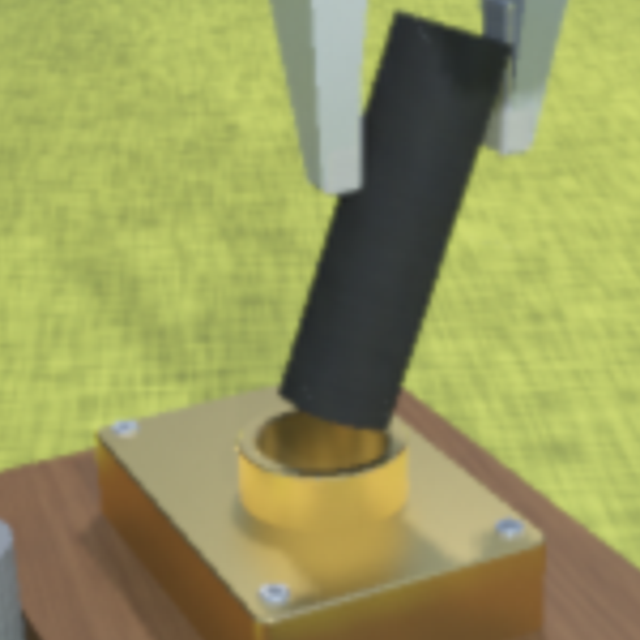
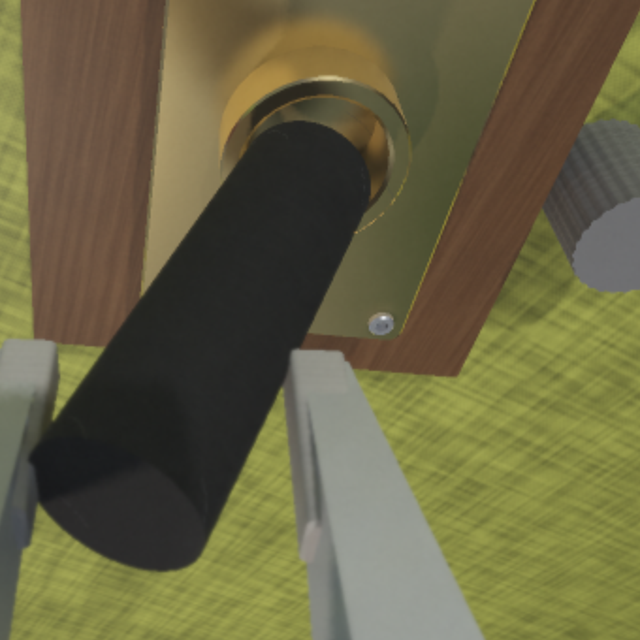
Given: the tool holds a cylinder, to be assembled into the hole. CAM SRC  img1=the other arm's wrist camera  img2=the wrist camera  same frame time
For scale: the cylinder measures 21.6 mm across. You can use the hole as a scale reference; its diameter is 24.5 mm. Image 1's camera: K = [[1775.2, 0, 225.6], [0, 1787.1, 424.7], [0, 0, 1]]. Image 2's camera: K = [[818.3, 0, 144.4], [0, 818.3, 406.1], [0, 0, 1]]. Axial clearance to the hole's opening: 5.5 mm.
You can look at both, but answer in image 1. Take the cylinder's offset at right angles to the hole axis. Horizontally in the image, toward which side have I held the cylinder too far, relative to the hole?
The right.
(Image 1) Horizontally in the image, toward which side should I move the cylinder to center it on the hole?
The left.
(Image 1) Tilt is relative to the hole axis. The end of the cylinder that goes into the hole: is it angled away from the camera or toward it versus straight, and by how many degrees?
Toward the camera, 11°
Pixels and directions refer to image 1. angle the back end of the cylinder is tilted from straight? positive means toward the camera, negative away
-11°
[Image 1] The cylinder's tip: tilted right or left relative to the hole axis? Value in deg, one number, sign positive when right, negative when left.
-19
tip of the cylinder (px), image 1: (333, 408)
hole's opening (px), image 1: (322, 437)
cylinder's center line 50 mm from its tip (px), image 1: (417, 142)
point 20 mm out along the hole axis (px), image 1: (319, 337)
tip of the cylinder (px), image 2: (303, 184)
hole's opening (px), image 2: (314, 169)
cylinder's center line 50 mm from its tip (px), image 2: (185, 385)
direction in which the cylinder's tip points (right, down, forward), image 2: [0.41, -0.67, 0.62]
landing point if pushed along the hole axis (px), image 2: (301, 166)
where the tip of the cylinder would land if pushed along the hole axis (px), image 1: (334, 435)
